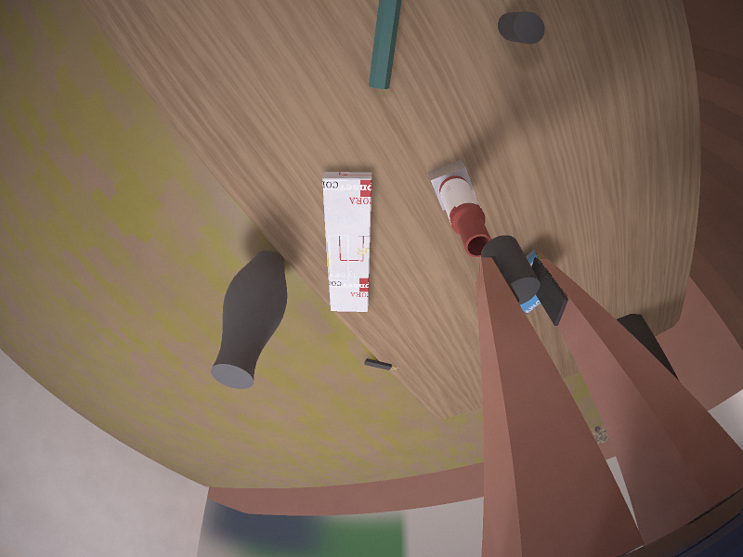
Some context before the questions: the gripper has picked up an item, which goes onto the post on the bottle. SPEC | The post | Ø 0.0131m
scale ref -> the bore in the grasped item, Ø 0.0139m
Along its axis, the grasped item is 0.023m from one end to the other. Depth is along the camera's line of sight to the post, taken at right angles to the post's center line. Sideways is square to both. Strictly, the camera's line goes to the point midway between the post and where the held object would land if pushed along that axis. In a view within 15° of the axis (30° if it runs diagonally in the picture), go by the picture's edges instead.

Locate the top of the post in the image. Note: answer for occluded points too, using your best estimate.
(479,246)

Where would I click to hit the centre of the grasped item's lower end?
(499,249)

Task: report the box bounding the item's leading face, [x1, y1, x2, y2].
[480, 234, 517, 264]

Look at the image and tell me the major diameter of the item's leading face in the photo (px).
39 px

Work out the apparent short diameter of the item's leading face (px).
26 px

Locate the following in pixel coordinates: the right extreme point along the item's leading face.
(517,241)

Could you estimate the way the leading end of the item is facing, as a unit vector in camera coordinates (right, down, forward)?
[-0.11, -0.73, 0.67]

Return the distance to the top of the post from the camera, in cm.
15.8 cm

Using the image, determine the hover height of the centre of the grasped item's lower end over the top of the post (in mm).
11.1 mm

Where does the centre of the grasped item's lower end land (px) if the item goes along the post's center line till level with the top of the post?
(492,235)

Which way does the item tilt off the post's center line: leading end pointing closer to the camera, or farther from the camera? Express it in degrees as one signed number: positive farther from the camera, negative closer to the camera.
-9.2

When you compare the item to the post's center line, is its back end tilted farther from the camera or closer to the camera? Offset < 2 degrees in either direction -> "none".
farther

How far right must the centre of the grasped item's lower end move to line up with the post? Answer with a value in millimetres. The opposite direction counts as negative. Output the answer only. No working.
-7.5

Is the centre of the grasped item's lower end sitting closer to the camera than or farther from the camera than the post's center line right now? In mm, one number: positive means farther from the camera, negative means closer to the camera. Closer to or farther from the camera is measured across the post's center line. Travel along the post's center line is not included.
-2.6

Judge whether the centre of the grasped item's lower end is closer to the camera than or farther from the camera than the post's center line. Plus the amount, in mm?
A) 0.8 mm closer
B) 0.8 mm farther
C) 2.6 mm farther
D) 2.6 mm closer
D
